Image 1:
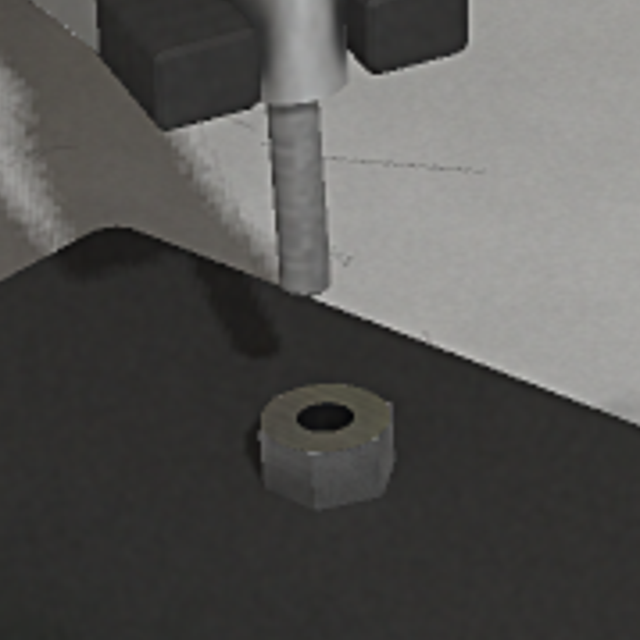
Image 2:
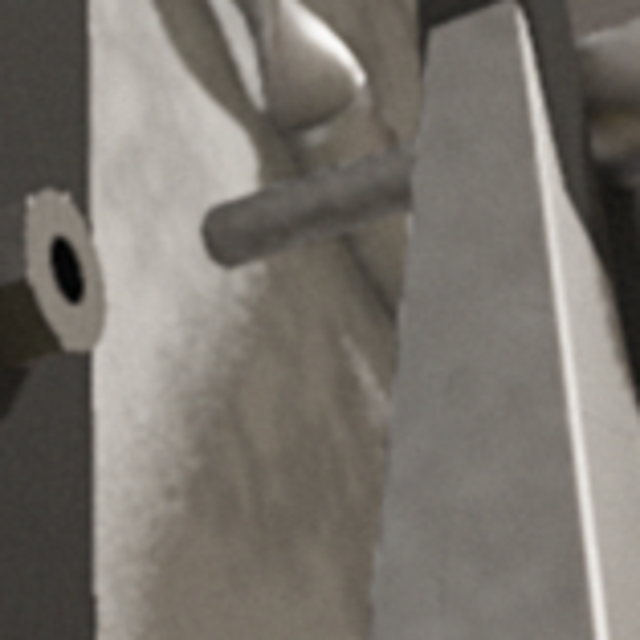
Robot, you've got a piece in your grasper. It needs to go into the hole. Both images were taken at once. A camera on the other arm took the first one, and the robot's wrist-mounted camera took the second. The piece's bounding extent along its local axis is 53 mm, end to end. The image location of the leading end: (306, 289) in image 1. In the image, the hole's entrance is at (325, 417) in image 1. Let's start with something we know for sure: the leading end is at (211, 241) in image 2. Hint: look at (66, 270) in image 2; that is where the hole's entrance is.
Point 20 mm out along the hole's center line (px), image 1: (307, 193)
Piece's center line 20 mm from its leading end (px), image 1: (289, 56)
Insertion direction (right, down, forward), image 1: [0.11, 0.93, 0.36]
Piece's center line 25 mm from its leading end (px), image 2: (588, 117)
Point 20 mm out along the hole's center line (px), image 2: (355, 175)
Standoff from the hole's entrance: 11 mm
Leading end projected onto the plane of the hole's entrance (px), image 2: (59, 290)
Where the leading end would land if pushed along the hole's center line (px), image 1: (315, 405)
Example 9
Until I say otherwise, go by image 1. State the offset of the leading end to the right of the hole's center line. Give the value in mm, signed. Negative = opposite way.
-1
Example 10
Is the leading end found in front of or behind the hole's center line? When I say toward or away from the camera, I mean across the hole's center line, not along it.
Behind
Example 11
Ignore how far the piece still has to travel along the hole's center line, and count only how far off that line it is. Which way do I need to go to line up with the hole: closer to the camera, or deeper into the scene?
Closer to the camera.
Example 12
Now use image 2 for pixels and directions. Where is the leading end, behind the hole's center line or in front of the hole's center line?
In front
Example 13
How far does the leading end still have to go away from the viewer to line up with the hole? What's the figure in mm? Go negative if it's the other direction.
2
